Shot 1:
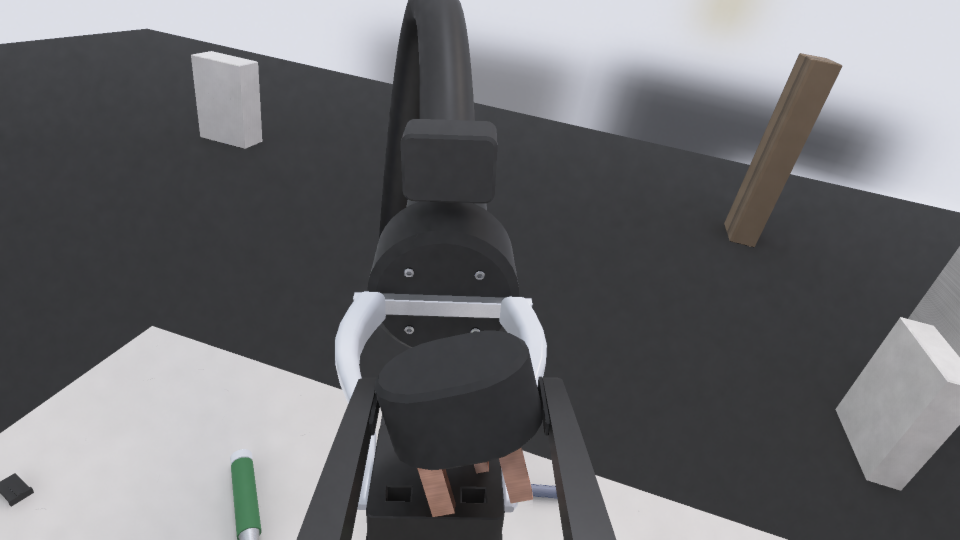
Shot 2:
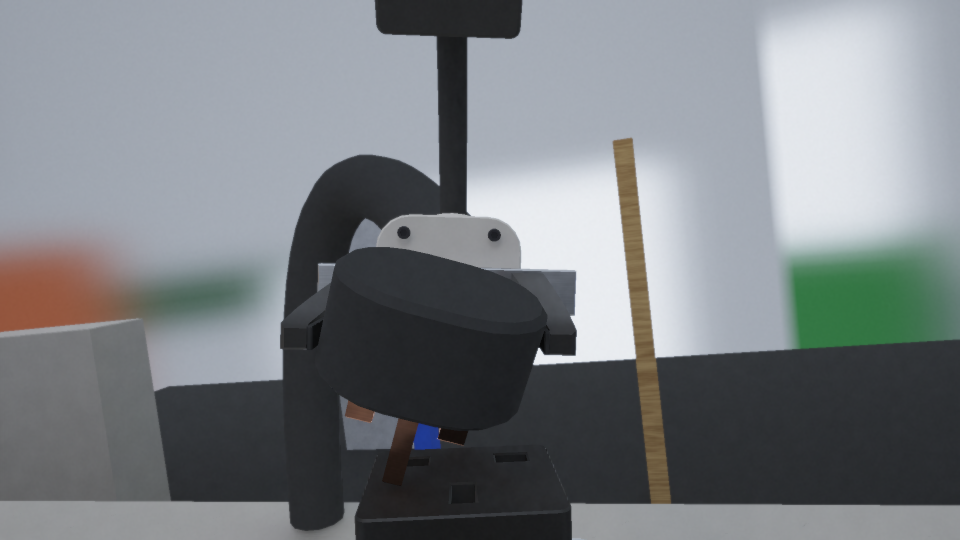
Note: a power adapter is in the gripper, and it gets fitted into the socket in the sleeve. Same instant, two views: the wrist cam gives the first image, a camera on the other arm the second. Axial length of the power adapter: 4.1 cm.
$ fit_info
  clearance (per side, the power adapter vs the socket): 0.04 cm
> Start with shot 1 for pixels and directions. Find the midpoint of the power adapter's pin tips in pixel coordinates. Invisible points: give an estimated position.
(483,481)
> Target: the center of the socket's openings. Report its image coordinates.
(437,467)
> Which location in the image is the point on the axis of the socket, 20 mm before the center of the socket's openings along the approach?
(439,421)
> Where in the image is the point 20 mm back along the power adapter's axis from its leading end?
(467,424)
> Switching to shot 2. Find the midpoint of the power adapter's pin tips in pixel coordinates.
(399,451)
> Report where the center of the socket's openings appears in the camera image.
(462,476)
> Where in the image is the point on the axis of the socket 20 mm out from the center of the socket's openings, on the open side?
(459,381)
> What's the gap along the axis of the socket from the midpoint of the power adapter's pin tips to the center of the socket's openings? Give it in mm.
3.2 mm
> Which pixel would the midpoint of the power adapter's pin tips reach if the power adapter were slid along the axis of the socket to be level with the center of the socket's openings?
(400,465)
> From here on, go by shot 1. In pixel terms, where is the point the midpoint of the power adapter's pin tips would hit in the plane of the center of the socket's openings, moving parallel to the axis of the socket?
(482,488)
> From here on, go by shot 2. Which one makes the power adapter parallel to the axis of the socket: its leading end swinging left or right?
Right
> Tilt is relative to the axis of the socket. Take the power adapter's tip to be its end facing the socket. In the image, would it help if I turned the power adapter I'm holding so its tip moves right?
Yes
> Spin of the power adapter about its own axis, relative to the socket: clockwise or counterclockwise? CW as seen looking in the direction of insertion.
Clockwise
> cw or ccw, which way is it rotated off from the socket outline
cw
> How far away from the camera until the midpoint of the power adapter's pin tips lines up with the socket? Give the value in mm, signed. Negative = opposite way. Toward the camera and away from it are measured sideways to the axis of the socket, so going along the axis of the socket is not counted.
-8.0
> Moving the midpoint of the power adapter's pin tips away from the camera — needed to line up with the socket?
No
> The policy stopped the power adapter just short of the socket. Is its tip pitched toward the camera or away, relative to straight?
Its tip is pitched away from the camera.
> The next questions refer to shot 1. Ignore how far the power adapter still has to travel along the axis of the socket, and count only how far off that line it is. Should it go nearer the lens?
No
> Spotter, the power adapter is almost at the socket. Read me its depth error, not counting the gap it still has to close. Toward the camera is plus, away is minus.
+6.4 mm
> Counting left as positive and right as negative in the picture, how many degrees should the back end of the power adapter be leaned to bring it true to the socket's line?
-17°
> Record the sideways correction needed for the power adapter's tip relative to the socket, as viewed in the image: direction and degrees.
Left, 17°
